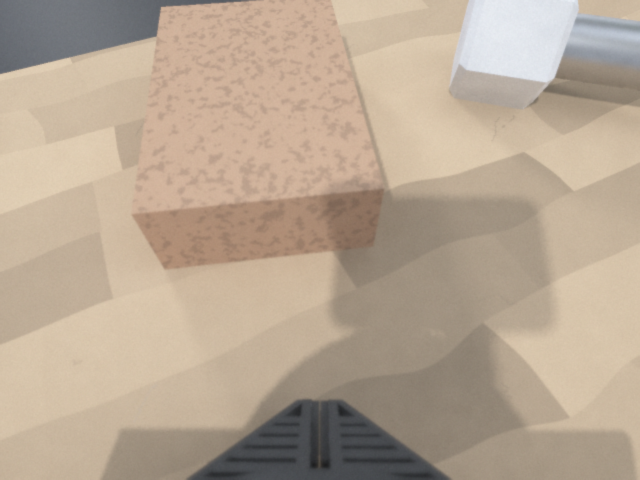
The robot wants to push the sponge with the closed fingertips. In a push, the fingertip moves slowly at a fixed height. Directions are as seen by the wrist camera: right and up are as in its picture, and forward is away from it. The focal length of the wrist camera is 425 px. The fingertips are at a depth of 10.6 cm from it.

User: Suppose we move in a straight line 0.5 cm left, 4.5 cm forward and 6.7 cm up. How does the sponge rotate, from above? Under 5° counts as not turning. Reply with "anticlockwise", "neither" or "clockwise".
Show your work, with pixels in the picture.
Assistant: The push goes from (319, 414) to (306, 171).
In the picture, it goes mostly up.
The center of mass is at (257, 115). Projected to the push's height, it's at (259, 127).
The push's line passes right of the center of mass.
Pushing up, right of the center of mass, turns it counterclockwise.
Answer: anticlockwise
